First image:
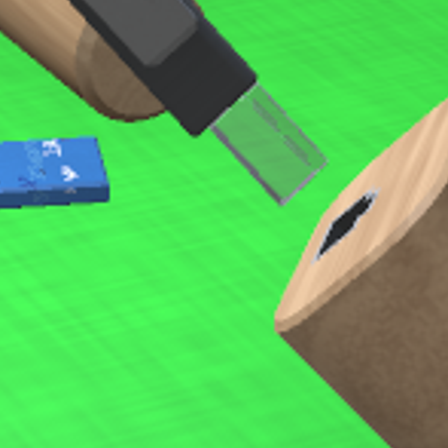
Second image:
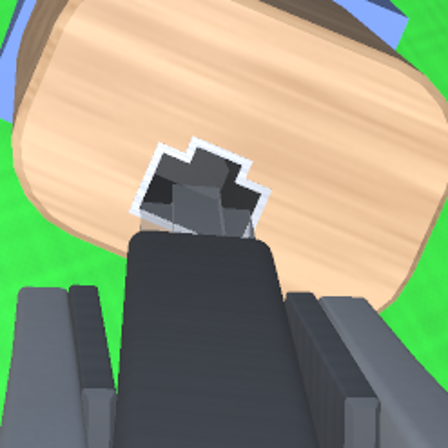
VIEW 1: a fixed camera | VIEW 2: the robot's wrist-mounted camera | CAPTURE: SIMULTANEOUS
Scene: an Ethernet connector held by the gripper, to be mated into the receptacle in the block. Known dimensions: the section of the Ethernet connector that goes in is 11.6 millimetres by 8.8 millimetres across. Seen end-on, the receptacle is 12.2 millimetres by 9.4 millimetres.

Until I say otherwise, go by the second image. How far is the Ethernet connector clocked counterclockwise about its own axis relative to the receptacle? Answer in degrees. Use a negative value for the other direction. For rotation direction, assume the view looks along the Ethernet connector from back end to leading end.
21
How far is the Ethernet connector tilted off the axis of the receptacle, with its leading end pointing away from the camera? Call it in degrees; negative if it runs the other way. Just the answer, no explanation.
4
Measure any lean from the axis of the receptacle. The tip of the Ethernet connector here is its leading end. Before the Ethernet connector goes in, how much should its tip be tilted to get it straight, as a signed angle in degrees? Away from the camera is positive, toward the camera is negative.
-4°
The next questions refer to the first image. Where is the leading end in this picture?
(299, 187)
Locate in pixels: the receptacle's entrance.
(342, 225)
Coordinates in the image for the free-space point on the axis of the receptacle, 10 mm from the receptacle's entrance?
(293, 175)
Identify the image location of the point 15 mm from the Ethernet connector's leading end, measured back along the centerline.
(227, 108)
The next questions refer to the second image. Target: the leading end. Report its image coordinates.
(194, 235)
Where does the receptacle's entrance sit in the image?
(199, 201)
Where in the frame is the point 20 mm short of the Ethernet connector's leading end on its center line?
(200, 316)
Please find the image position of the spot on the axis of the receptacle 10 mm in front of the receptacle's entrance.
(213, 237)
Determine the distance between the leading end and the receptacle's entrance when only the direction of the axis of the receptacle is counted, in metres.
0.0078
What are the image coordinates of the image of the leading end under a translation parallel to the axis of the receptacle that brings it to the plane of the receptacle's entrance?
(185, 207)
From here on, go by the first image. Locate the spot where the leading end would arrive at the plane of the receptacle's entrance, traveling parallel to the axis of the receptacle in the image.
(338, 227)
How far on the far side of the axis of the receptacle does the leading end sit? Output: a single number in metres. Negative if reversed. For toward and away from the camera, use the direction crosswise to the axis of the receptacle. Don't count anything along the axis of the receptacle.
0.0017
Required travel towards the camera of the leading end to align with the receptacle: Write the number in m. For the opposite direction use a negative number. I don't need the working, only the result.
0.0017
